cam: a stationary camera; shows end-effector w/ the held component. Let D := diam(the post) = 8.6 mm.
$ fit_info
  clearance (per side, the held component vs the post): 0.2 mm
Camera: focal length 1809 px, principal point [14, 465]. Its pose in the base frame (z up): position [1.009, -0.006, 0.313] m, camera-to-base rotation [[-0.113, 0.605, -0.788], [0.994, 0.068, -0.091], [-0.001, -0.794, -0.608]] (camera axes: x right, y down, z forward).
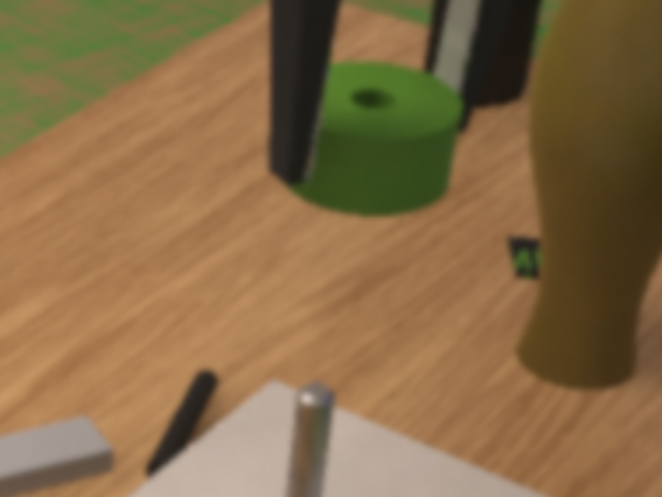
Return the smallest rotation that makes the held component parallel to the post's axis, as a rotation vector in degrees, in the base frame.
[0, 0, 0]

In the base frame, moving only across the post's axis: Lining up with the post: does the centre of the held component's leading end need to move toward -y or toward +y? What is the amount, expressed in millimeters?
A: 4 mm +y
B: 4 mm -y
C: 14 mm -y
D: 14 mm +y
B

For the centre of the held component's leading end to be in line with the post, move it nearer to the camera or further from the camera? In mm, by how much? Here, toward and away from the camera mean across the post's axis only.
4 mm nearer

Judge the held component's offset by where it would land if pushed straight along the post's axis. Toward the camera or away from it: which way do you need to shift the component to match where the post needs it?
Toward

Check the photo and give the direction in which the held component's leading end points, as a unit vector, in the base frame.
[0.00, 0.00, -1.00]

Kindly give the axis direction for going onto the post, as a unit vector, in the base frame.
[0.00, 0.00, -1.00]
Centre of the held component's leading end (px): [363, 175]
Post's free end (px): [316, 389]
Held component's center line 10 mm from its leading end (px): [368, 131]
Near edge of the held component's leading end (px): [358, 216]
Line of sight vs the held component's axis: 62.0°
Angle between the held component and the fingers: 4.3°
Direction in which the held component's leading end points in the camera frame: [0.00, 0.79, 0.61]
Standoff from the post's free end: 53 mm
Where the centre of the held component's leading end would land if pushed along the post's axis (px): [336, 383]
